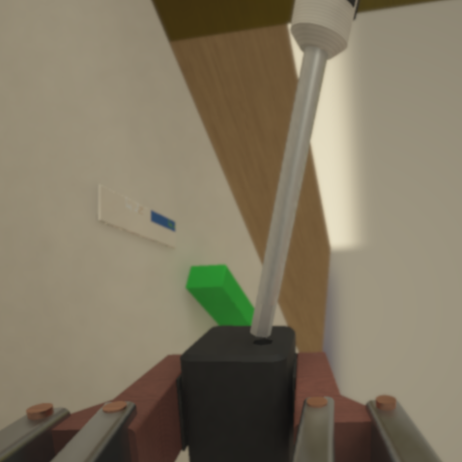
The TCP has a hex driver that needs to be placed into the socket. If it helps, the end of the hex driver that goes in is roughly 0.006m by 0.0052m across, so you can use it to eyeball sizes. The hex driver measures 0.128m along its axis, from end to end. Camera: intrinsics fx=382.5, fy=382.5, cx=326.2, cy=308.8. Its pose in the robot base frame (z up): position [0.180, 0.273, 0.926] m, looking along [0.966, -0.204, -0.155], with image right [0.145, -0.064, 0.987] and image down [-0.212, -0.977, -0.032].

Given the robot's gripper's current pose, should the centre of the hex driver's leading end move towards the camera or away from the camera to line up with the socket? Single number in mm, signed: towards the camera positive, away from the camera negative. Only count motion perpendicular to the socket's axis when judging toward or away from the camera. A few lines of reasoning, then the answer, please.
Tip at (260, 334), socket at (262, 341)
Gap along the axis ≈ 2.4 mm
Pushed straight in, it lands at (260, 342)
Its miss has a component of 0.7 px towards the camera
Scale that way ≈ 1.06 px/mm
Offset = 0.7 / 1.06 = 0.7 mm
Answer: -0.7

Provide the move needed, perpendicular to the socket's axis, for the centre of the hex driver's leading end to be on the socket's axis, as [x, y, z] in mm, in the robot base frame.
[0.9, 0.0, 0.4]

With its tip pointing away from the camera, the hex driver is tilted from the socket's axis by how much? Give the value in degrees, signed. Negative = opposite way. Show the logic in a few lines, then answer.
If it were straight, the hex driver would be seen about 73° from end-on
It's seen about 71° from end-on
Its back end leans 73 - 71 = 2° towards the camera, so its tip points away from the camera
Answer: 2

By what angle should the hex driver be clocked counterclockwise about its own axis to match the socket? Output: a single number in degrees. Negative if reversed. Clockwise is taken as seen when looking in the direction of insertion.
13

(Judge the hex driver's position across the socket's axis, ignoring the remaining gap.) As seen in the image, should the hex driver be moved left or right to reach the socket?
Right

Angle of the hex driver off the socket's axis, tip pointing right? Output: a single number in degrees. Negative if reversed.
-13

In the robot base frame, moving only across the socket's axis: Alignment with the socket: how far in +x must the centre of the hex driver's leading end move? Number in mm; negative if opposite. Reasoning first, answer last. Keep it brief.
Move right ≈ 0.7 mm, along [0.32, -0.06, 0.95]
Move away from the camera ≈ 0.7 mm, along [0.95, 0.04, -0.31]
x: 0.7 × 0.32 + 0.7 × 0.95 = 0.9 mm
Answer: 0.9
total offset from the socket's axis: 1.0 mm
